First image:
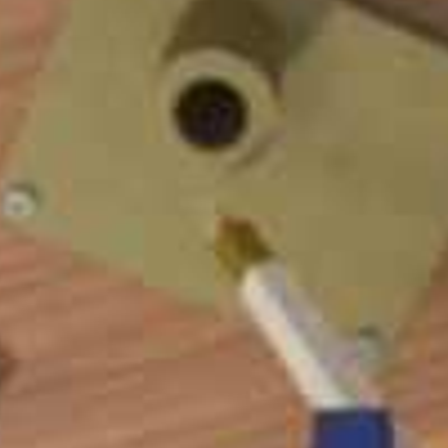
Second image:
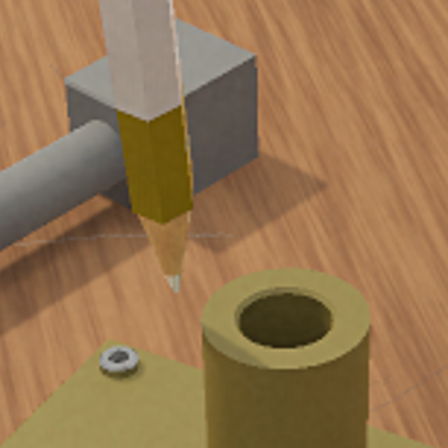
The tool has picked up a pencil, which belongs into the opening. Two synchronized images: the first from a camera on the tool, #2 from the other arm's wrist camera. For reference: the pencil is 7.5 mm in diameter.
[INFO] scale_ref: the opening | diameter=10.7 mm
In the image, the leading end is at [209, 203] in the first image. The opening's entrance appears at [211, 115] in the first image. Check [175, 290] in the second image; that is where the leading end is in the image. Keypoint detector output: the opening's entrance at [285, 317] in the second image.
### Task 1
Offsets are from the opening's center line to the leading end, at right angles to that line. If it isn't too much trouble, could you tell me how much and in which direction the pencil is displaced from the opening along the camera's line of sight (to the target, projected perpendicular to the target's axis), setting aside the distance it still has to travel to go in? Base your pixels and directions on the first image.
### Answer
12 mm away from the camera
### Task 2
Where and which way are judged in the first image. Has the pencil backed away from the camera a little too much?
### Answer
Yes
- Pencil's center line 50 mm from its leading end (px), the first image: [307, 344]
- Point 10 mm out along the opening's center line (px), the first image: [205, 136]
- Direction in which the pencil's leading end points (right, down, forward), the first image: [-0.31, -0.42, 0.85]
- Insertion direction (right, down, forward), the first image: [-0.01, -0.44, 0.90]
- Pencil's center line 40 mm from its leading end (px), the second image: [140, 32]
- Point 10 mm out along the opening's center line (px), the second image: [284, 241]
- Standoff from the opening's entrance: 3 mm
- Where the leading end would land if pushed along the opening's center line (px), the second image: [177, 311]
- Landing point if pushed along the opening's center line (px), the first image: [210, 196]
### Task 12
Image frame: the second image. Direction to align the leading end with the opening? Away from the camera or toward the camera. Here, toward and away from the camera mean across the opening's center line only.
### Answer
Toward
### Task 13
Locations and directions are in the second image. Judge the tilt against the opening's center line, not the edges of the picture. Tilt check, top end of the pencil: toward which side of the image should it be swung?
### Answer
Right
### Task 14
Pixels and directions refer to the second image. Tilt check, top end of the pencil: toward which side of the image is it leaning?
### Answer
Left
